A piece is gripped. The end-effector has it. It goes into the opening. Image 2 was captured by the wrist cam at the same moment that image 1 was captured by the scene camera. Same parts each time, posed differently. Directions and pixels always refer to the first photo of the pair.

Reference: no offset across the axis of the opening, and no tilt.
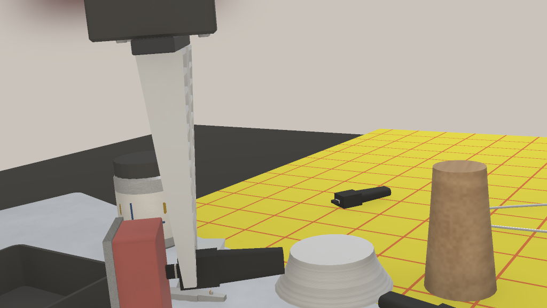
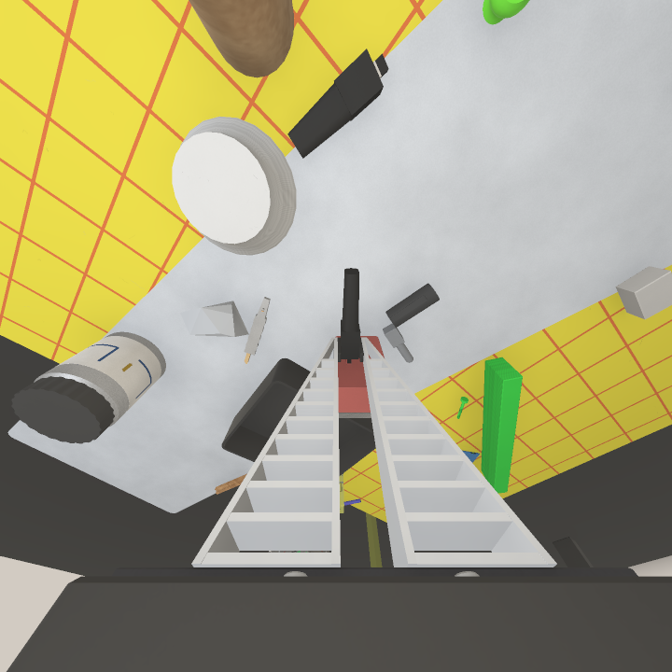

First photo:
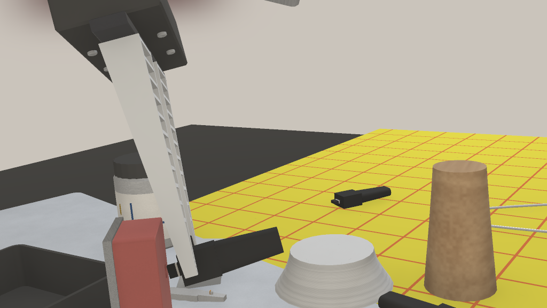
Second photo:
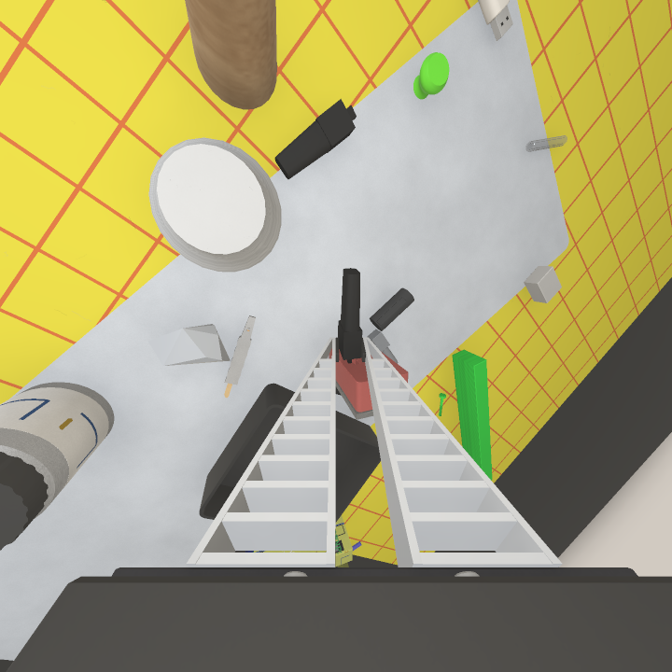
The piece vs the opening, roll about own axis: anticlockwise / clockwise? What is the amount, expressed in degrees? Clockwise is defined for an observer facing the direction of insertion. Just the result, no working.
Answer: 6° clockwise

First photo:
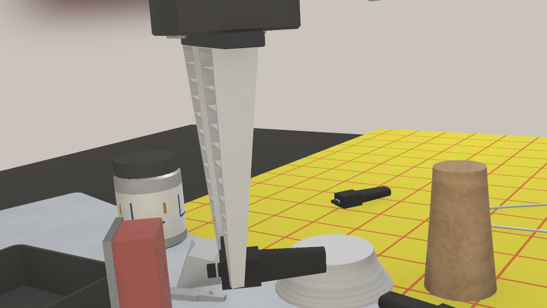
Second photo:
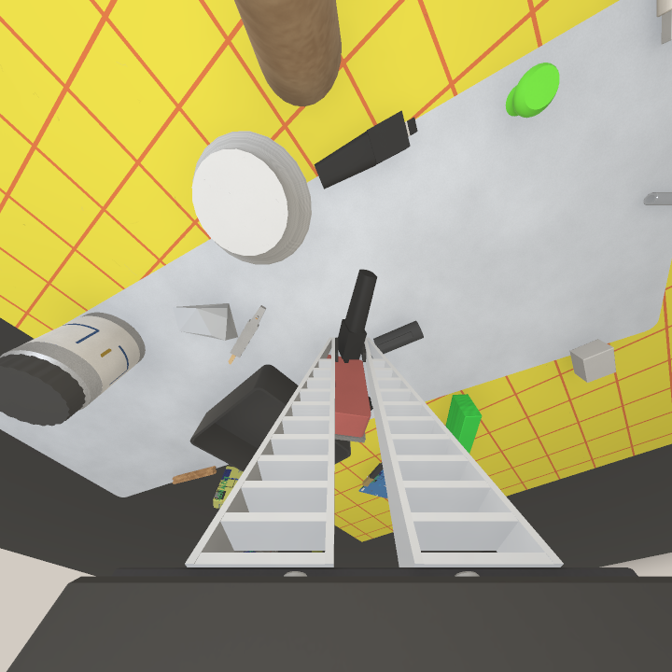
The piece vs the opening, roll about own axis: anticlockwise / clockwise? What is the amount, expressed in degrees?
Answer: 13° anticlockwise
